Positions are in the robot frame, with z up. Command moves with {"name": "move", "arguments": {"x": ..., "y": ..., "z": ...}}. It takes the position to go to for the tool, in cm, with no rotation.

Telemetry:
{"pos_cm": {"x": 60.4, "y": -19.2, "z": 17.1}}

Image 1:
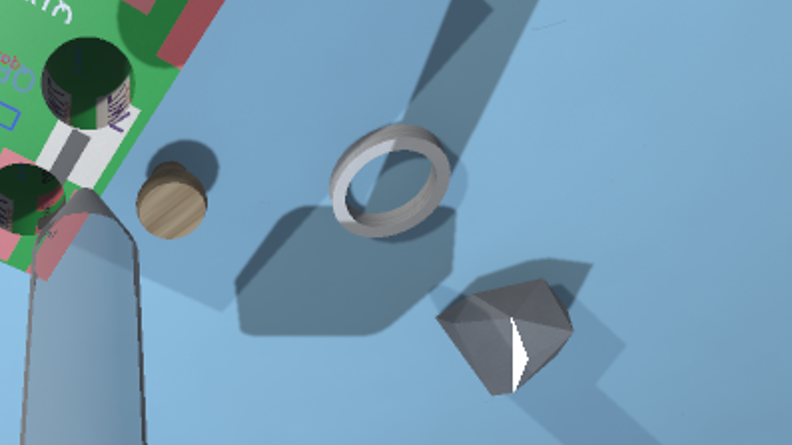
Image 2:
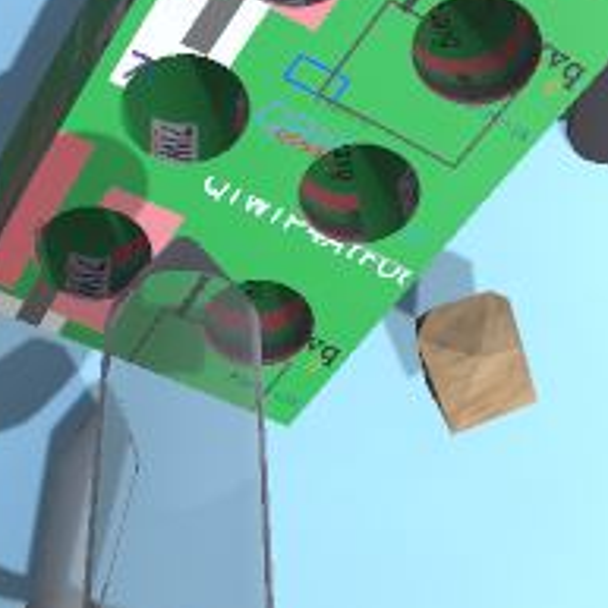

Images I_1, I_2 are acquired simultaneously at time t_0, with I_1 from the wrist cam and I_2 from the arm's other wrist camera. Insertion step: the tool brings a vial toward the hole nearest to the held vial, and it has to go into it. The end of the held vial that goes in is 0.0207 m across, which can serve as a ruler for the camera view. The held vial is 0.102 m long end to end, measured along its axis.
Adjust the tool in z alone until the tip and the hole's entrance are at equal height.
{"name": "move", "arguments": {"x": 60.4, "y": -19.2, "z": 12.9}}
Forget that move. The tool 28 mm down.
{"name": "move", "arguments": {"x": 60.4, "y": -19.2, "z": 14.3}}
